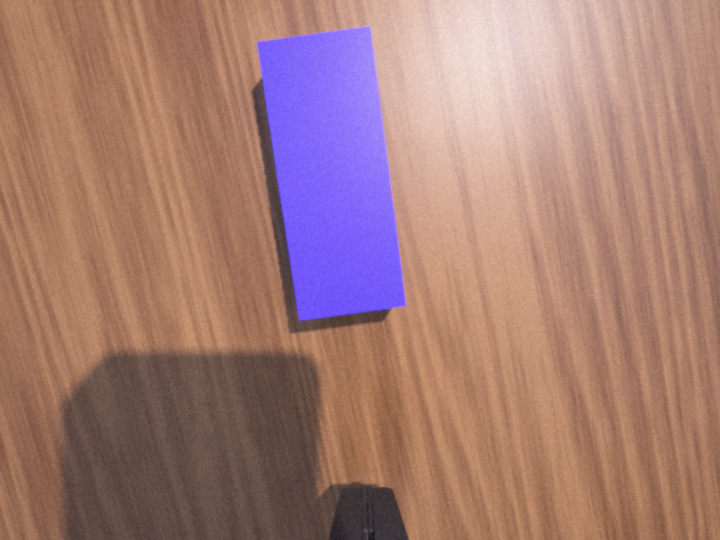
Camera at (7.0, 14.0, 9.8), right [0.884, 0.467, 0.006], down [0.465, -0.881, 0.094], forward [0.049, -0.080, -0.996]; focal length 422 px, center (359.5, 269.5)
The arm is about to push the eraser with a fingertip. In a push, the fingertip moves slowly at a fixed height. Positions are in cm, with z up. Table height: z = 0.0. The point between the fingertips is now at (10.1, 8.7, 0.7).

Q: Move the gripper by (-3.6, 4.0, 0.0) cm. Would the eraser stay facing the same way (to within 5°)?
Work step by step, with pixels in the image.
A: The push goes from (366, 497) to (305, 271).
In the image, it goes mostly up.
The center of mass is at (335, 181).
The push's line passes left of the center of mass.
Pushing up, left of the center of mass, turns it clockwise.
Answer: No

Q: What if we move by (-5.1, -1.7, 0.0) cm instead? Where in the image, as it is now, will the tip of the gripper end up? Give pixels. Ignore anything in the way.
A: (133, 463)
